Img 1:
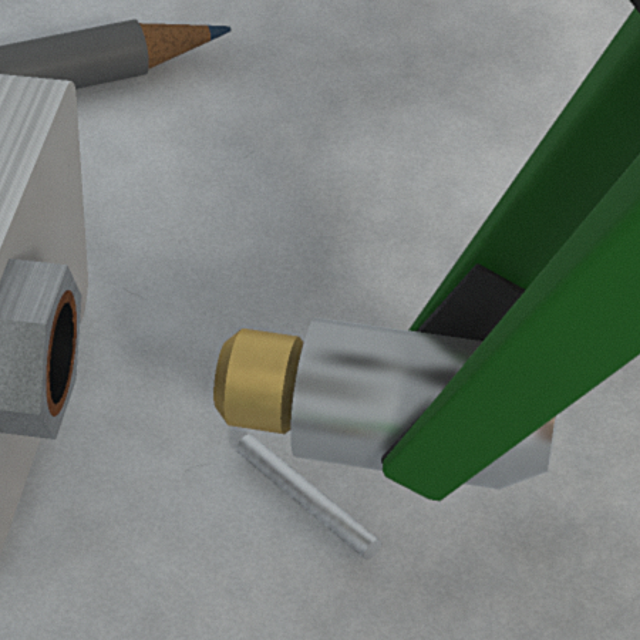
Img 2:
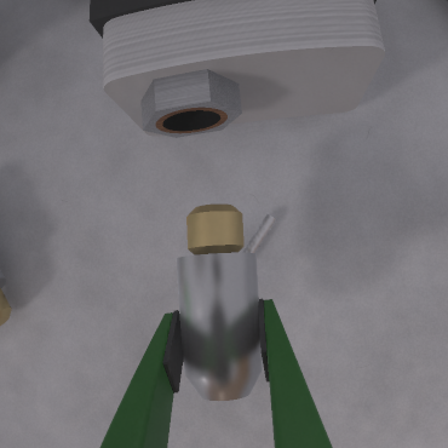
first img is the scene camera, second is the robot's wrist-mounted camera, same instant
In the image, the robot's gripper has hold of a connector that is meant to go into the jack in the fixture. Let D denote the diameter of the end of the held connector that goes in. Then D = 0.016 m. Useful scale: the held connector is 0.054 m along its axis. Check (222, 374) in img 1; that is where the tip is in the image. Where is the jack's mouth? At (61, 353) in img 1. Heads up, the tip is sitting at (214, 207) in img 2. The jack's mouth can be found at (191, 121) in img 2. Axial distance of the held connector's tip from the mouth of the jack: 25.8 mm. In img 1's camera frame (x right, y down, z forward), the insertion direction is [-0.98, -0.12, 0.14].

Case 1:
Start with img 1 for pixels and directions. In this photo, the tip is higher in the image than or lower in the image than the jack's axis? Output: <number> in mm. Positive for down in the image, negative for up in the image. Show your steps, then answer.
Tip at (222, 374), jack at (61, 353)
Gap along the axis ≈ 25.8 mm
Pushed straight in, it lands at (67, 356)
Its miss has a component of 2.7 px down in the image
Scale that way ≈ 6.13 px/mm
Offset = 2.7 / 6.13 = 0.4 mm
Final answer: 0.4
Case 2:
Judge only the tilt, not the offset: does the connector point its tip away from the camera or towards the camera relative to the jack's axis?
away
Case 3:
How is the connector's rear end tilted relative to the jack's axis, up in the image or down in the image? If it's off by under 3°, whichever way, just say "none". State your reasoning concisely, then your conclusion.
Tip at (222, 374)
50 mm back along its center line: (530, 421)
If it were straight, that would be at (531, 411)
The difference has a component of 10.1 px down in the image
At about 6.32 px/mm, that's 10.1 / 6.32 = 1.6 mm
Its rear end leans asin(1.6 / 50) = 2° that way, so its tip points up in the image
Final answer: none
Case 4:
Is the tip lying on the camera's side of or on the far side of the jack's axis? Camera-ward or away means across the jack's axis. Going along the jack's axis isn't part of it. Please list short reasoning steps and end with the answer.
Img 1: tip at (222, 374), jack at (61, 353)
Img 2: tip at (214, 207), jack at (191, 121)
Let g be the gap along the axis, d the offset away from img 1's camera, and s the offset downward in img 1
s ≈ 0.4 mm
In img 1 it looks 26.2 mm out along the axis: 0.98 g + 0.21 d = 26.2
In img 2 it looks 3.9 mm across the axis (right is positive): 0.82 d - 0.57 s = 3.9
Solving: g = 25.7 mm, d = 5.0 mm
Final answer: far side
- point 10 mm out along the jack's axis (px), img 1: (122, 360)
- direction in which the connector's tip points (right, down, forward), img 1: [-0.97, -0.15, 0.21]
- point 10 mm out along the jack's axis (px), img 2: (194, 153)
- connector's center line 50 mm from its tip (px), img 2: (224, 381)
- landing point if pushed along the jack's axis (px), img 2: (205, 123)
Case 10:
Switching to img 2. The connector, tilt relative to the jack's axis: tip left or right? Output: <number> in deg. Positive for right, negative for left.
5
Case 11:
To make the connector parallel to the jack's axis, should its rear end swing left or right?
right
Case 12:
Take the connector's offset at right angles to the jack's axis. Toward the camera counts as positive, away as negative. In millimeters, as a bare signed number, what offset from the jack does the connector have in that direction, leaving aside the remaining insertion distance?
-3.3
